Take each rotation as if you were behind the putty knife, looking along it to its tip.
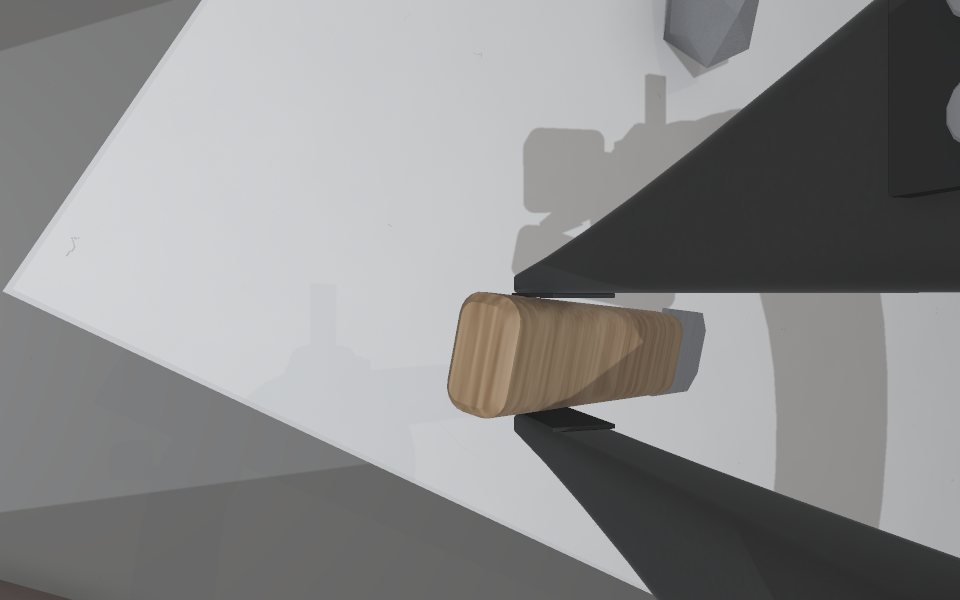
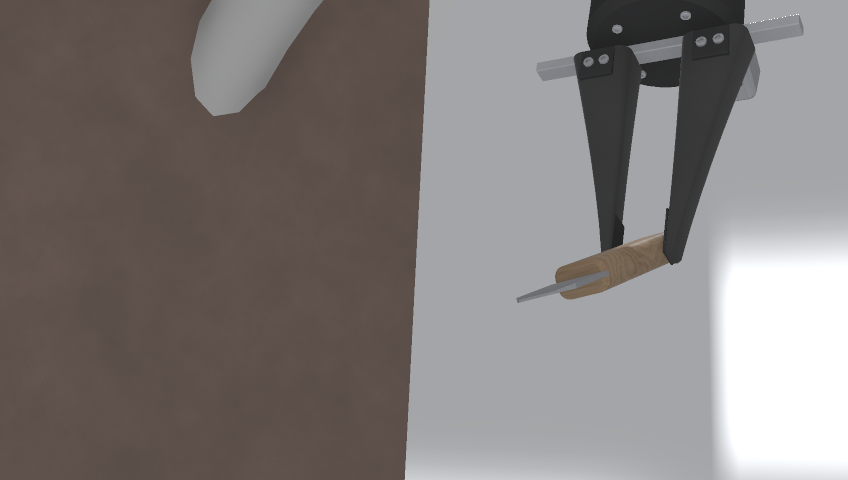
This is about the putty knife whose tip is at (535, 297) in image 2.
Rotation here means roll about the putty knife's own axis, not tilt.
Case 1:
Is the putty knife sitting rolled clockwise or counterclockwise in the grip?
clockwise
